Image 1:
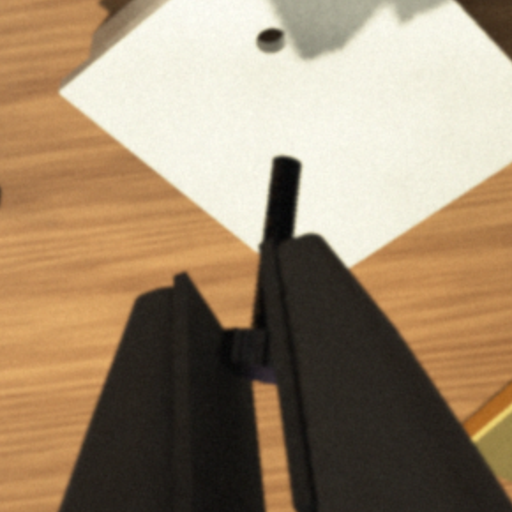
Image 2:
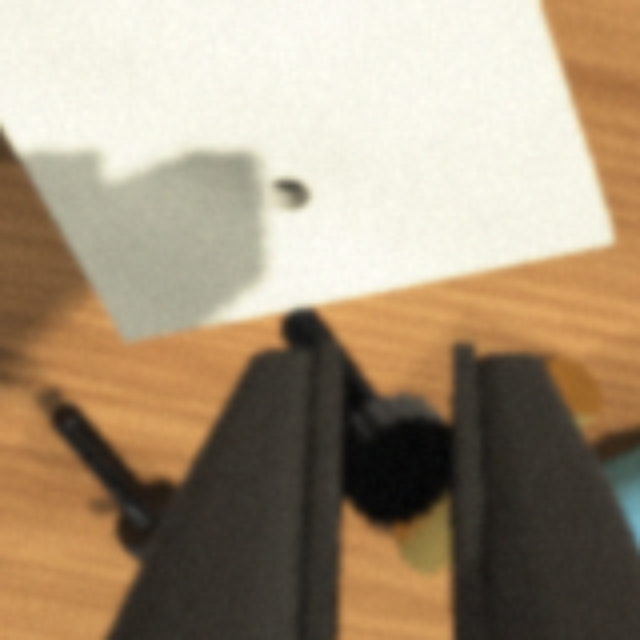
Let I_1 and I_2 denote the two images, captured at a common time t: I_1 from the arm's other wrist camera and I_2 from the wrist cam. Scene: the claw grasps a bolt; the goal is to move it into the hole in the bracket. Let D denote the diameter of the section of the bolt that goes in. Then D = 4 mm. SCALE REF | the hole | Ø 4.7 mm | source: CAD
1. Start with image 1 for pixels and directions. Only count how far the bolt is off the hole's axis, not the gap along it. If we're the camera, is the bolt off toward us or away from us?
away from us
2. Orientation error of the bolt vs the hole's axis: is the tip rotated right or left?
Right
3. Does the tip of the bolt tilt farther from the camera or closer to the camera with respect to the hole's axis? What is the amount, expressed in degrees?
Closer, 23.3 degrees
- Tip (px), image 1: (287,161)
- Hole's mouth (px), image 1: (271,40)
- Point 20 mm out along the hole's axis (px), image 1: (292,134)
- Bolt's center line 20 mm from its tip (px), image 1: (266,339)
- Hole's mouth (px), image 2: (287,195)
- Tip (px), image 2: (299,324)
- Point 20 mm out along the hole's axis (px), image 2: (275,355)
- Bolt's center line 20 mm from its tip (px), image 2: (387,447)
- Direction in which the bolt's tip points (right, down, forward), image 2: [-0.37, -0.24, 0.90]
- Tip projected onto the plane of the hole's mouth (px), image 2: (309,166)
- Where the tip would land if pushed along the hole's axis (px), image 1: (267,65)
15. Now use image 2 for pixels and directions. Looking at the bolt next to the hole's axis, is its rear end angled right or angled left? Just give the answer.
Right
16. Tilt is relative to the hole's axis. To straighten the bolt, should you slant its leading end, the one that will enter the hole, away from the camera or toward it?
toward
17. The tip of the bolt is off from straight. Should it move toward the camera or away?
toward
